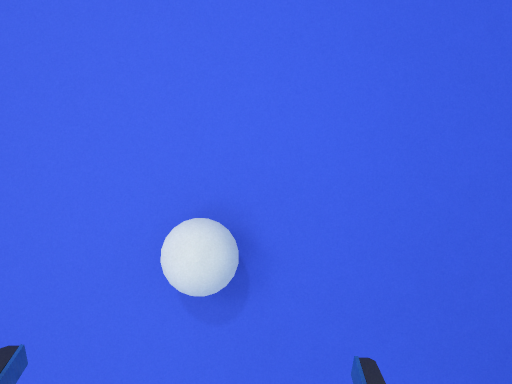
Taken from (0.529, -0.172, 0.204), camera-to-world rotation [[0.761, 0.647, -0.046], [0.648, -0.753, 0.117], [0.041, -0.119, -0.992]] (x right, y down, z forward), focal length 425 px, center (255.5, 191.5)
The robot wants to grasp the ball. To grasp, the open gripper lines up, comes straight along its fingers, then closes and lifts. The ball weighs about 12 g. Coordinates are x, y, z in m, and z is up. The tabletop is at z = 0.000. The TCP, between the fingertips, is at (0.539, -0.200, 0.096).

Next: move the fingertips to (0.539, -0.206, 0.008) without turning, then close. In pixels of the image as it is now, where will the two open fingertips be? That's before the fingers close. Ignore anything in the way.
(116, 312) and (292, 319)

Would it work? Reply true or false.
false

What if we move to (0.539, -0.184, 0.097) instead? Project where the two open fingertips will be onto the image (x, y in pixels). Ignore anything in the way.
(73, 302) and (394, 314)

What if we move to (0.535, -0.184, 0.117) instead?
(20, 304) and (415, 319)
